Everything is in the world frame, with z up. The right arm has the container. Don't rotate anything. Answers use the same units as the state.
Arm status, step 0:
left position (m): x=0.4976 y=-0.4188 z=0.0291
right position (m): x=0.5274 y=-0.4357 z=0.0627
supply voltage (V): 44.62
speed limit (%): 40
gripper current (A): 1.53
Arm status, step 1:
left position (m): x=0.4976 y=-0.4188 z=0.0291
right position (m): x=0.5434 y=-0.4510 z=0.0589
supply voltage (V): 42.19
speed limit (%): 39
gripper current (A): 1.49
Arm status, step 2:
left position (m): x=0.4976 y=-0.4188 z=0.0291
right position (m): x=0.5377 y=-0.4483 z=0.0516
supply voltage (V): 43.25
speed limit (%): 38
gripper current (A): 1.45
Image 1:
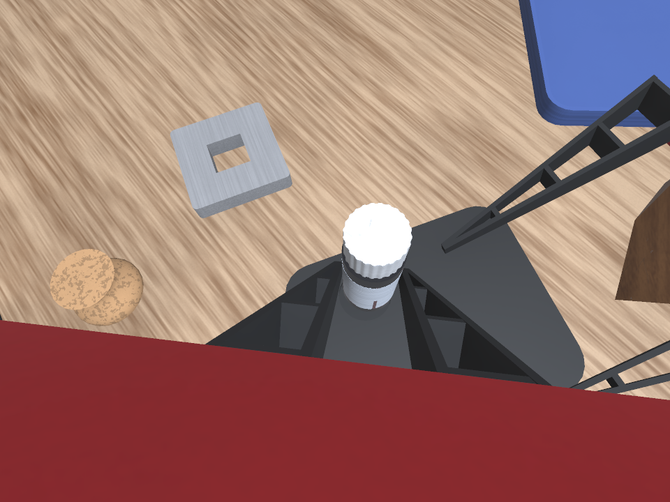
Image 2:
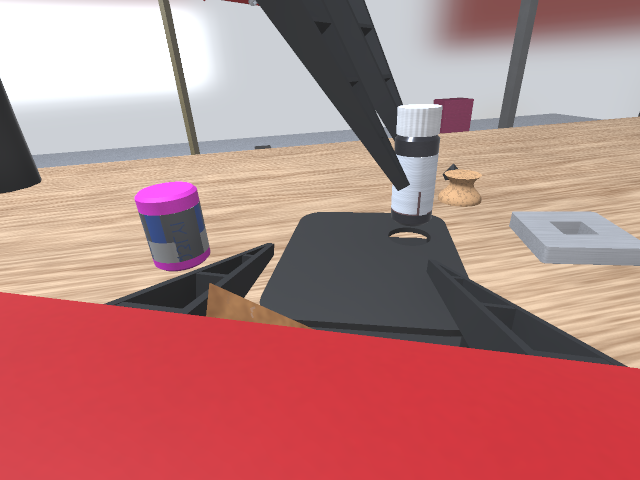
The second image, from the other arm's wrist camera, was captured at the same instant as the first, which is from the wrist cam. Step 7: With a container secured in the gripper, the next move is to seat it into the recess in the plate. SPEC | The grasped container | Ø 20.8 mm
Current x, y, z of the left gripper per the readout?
x=0.4976 y=-0.4188 z=0.0291
